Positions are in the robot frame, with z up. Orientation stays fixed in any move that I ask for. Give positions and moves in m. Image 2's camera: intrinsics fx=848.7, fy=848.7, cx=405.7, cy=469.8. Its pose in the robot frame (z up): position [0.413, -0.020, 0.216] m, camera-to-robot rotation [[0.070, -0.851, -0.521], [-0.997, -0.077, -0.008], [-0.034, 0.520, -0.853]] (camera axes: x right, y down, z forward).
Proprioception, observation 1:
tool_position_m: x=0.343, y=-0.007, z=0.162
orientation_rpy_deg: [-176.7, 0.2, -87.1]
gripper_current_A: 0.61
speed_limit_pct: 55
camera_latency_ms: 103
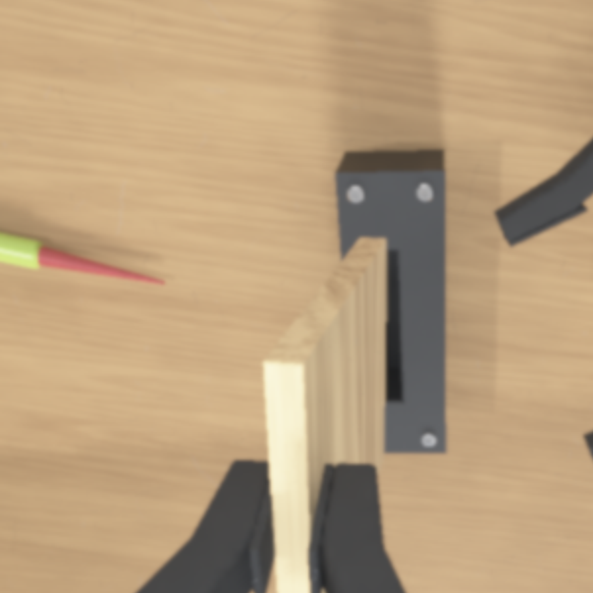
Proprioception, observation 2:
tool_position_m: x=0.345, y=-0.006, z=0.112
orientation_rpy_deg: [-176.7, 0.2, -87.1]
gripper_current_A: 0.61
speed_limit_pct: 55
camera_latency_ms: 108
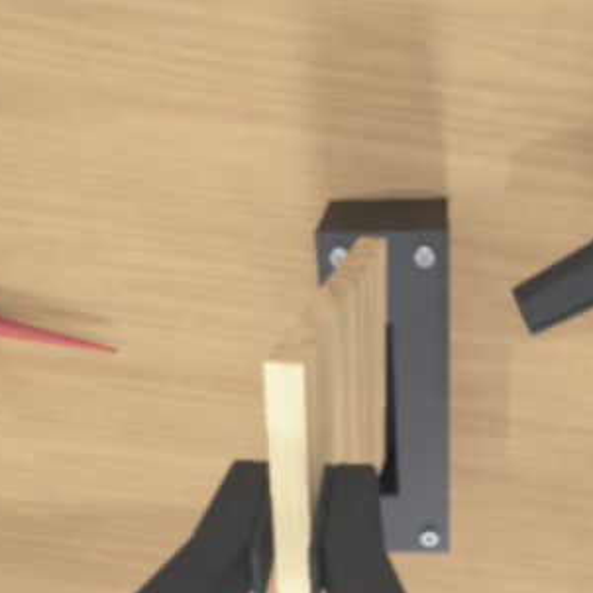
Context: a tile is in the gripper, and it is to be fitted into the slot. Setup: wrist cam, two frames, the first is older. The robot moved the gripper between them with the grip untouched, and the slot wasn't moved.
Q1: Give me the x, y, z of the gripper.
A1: x=0.345, y=-0.006, z=0.112

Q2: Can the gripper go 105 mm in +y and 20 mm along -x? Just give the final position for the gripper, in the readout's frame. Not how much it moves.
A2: x=0.325, y=0.099, z=0.112

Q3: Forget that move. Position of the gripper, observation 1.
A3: x=0.343, y=-0.007, z=0.162
